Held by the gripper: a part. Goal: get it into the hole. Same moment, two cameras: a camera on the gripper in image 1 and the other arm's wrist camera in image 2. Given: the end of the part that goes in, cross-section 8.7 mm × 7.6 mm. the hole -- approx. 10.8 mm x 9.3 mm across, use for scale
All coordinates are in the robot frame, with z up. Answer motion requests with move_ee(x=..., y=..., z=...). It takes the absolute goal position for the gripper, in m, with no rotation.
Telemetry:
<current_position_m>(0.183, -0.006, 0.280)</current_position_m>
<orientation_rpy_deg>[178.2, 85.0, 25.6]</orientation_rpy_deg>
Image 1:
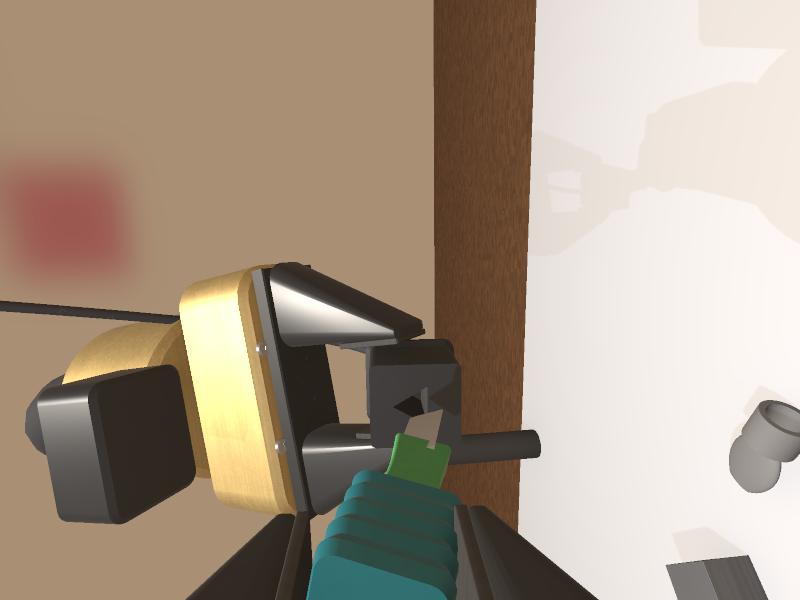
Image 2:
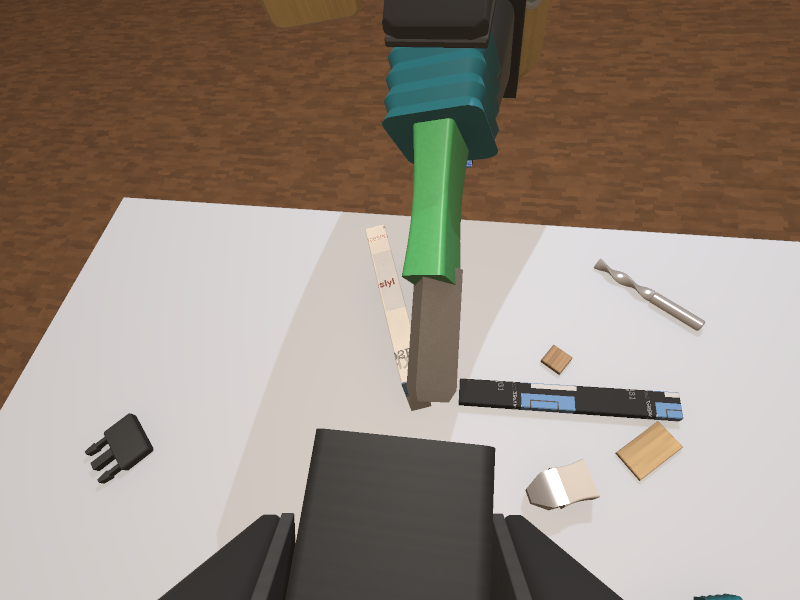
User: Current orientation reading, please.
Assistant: [178.2, 85.0, 25.6]
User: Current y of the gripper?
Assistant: -0.006
